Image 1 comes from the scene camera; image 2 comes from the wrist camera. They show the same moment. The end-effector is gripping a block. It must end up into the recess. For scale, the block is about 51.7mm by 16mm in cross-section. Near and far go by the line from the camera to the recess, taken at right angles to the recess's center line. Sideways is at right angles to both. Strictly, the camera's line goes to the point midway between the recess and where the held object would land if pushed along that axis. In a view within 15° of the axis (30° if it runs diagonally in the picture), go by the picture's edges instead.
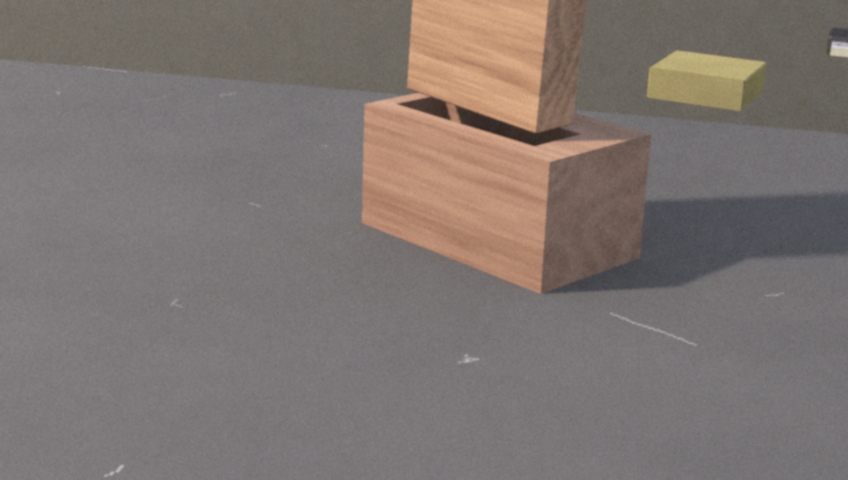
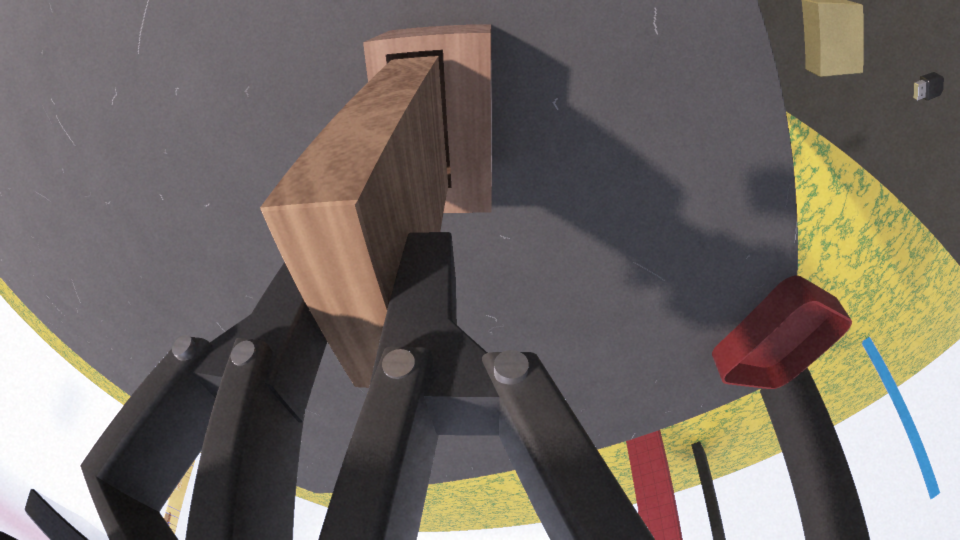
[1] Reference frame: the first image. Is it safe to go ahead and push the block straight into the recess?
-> Yes. It's lined up and straight, so guide it straight in.
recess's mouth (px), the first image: (486, 118)
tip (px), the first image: (487, 106)
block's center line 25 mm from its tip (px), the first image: (494, 22)
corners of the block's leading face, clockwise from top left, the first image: (409, 89), (444, 82), (570, 124), (535, 133)
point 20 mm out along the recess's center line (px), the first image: (489, 51)
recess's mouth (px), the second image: (420, 124)
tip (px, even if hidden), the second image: (421, 125)
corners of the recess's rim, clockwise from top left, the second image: (385, 54), (443, 49), (451, 188), (403, 189)
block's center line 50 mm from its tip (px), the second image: (391, 202)
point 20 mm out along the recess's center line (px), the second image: (410, 145)
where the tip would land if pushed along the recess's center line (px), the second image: (423, 122)
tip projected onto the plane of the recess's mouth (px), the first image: (487, 117)
